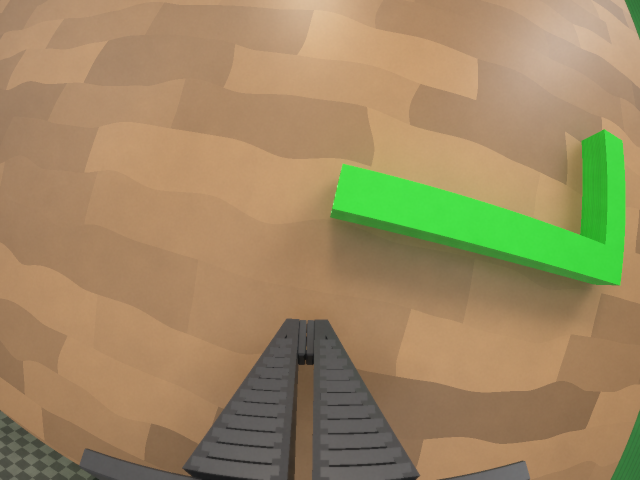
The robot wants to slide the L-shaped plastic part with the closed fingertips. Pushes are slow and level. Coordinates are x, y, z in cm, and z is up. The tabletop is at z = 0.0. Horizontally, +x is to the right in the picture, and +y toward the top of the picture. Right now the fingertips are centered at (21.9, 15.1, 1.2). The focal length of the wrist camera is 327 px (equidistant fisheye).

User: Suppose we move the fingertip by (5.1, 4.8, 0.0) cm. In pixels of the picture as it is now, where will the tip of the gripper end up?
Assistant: (449, 184)

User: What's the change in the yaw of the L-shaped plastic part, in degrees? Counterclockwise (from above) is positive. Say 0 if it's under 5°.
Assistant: -16

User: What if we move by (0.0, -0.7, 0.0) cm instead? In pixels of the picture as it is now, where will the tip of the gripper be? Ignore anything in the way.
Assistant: (307, 346)

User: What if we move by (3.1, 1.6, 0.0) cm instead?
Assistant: (399, 276)
